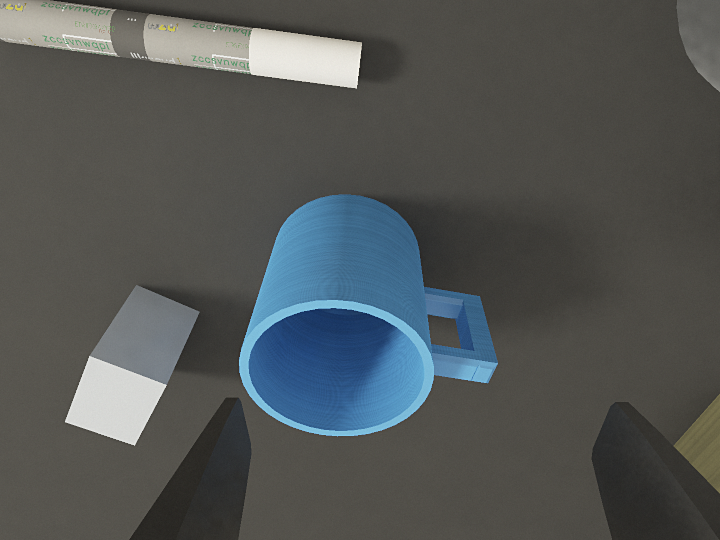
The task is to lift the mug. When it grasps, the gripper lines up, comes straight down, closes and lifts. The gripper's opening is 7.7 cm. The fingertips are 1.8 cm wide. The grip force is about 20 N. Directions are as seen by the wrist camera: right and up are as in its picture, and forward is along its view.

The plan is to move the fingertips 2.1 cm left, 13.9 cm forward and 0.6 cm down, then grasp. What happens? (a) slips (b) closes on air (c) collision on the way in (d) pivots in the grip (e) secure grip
e

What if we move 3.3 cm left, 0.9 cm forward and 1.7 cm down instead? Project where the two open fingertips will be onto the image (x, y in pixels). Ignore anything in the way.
[114, 483] and [439, 489]

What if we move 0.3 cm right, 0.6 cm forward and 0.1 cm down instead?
[266, 419] and [602, 424]

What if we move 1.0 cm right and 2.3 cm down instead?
[292, 527] and [648, 534]

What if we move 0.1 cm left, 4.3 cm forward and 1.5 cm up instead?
[273, 332] and [528, 334]
